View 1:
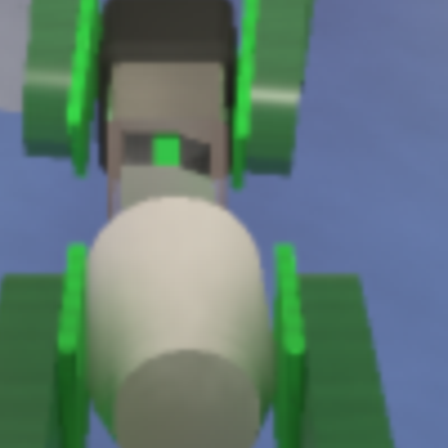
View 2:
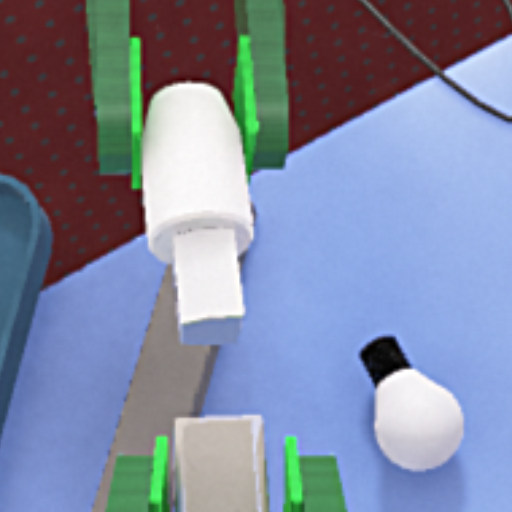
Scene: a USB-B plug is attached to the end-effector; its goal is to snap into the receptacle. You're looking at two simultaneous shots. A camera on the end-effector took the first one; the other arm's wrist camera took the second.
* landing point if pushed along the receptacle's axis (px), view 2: [216, 425]

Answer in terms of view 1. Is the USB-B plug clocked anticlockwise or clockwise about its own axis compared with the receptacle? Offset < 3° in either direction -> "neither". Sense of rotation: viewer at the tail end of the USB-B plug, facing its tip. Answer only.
neither

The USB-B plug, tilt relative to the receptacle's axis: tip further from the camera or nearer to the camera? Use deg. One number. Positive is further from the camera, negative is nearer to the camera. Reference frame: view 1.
0
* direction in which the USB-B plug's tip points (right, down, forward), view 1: [-0.06, -0.32, 0.94]

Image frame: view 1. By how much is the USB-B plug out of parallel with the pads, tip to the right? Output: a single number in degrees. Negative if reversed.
-3
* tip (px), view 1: [166, 210]

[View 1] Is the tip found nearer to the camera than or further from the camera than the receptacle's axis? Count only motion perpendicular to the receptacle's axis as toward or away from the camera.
nearer

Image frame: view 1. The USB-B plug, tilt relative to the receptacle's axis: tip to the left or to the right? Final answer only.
left

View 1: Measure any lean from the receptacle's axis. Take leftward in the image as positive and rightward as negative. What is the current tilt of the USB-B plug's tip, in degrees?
3°
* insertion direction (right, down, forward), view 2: [0.06, 0.89, -0.45]
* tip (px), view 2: [211, 332]
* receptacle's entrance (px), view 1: [166, 176]
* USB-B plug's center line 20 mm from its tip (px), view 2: [195, 187]
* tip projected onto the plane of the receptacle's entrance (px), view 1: [167, 152]
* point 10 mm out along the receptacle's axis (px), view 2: [211, 353]
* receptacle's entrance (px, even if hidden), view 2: [216, 432]
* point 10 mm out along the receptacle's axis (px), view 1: [166, 226]
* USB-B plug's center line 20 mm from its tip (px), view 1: [178, 329]
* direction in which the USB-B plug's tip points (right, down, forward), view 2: [0.11, 0.89, -0.44]

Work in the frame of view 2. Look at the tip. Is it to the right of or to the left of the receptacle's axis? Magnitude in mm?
0 mm
